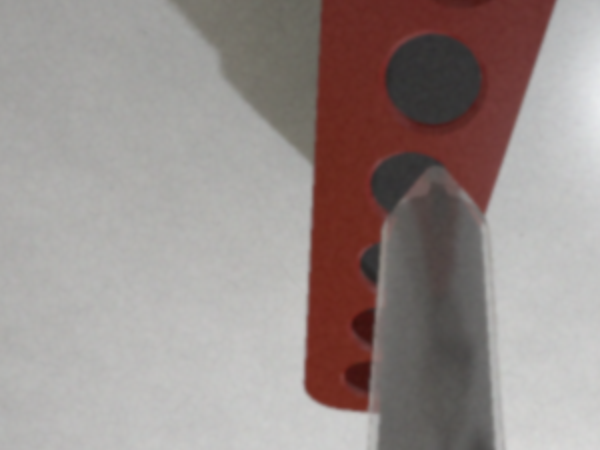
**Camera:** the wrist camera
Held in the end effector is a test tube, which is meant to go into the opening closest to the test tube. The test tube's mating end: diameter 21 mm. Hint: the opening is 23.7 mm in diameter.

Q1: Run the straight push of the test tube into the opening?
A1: Yes. It's lined up and straight, so push it straight in.
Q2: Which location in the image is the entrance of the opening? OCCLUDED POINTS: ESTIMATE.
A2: (433, 86)
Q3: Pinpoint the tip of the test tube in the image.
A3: (436, 176)
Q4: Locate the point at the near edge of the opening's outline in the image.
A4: (433, 36)
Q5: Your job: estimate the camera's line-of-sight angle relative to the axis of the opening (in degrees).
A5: 29.5 degrees
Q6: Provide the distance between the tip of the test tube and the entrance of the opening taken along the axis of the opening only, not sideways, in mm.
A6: 34.3 mm
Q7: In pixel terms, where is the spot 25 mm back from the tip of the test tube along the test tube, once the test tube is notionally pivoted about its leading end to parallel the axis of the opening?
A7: (436, 260)
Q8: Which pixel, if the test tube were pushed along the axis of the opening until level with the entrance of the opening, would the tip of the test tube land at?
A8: (436, 87)
